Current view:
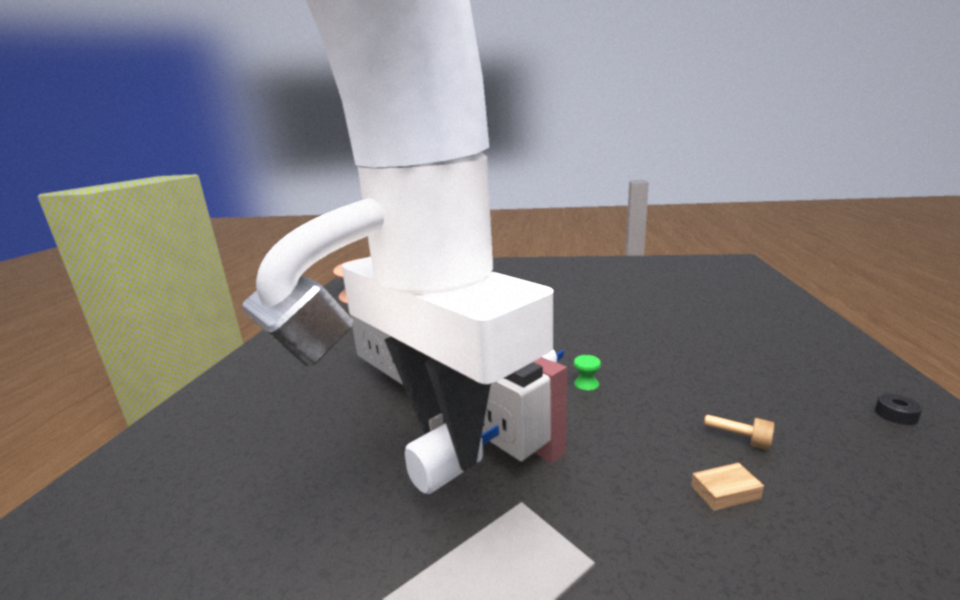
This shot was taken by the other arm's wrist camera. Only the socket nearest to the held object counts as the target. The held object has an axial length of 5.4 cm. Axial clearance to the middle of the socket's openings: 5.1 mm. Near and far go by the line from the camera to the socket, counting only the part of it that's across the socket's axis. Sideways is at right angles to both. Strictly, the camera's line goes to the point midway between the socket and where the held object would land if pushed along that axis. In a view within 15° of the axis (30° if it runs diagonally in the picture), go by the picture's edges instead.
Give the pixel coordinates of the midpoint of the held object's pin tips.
(491, 424)
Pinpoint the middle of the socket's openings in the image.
(496, 420)
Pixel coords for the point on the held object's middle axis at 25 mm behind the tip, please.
(458, 444)
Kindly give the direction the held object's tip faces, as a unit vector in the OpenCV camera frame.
[0.74, -0.28, 0.61]
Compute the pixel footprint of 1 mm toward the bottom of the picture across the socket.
1.7
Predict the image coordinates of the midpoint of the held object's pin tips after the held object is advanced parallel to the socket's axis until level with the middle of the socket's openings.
(497, 421)
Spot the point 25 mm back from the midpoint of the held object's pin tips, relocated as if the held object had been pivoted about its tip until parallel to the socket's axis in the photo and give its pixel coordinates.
(458, 444)
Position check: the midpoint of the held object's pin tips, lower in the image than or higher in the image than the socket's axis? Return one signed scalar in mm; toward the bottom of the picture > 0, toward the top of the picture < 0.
0.6
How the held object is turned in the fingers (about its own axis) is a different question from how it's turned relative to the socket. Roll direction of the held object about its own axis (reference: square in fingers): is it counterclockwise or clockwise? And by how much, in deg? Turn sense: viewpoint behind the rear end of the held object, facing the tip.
0°
